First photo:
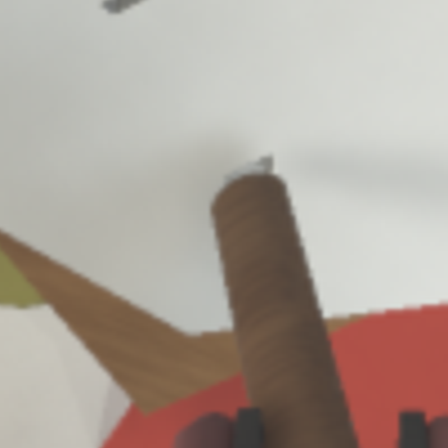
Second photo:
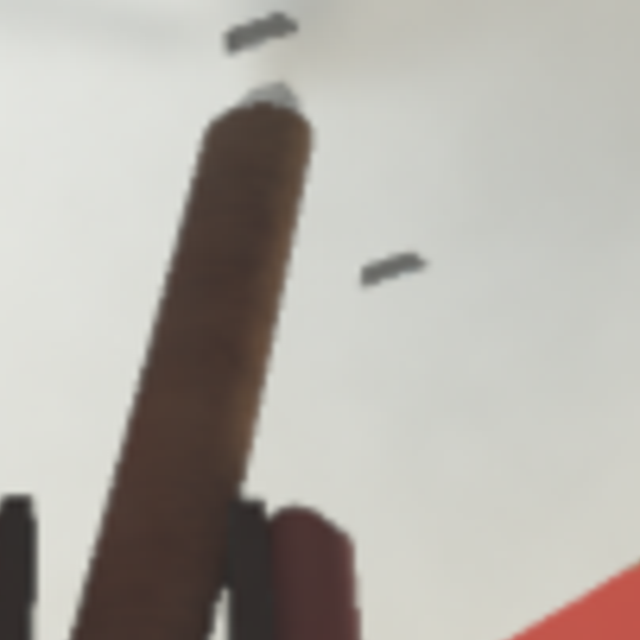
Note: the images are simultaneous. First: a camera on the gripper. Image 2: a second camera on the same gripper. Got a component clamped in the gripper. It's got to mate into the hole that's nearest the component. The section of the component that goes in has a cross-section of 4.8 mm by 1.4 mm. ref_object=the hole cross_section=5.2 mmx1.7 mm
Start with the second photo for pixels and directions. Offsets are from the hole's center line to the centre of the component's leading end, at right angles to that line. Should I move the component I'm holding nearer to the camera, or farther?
I should move it nearer.

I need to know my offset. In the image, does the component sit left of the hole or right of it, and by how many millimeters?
Right of it, 1.1 mm

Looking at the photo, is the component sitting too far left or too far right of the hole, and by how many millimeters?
Too far right, 1.1 mm

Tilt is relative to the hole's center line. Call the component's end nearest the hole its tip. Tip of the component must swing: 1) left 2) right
1

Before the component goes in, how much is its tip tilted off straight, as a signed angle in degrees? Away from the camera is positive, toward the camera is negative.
-2°

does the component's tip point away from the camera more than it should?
no
